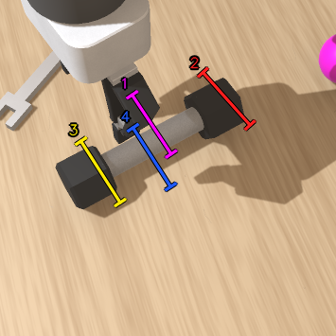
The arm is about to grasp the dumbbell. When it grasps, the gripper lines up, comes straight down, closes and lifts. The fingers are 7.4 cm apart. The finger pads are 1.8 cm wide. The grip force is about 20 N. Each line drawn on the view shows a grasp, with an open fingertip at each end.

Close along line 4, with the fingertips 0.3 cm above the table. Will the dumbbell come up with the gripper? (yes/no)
yes
